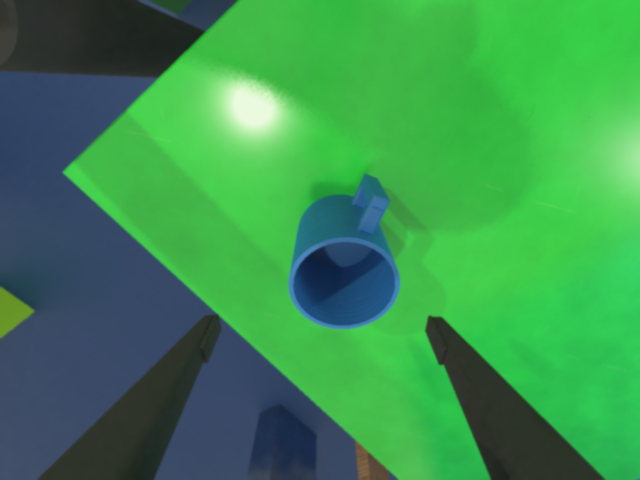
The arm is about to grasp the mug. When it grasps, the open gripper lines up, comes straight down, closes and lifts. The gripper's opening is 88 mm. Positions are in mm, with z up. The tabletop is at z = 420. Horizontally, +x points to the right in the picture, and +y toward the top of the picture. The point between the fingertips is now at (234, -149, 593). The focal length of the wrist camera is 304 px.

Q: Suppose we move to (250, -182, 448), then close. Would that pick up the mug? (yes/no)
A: yes

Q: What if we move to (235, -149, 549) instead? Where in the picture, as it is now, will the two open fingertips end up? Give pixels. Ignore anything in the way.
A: (245, 267) and (404, 268)

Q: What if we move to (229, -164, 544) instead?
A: (241, 283) and (389, 283)

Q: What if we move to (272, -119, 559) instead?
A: (312, 225) and (496, 226)

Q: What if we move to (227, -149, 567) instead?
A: (222, 285) and (396, 286)
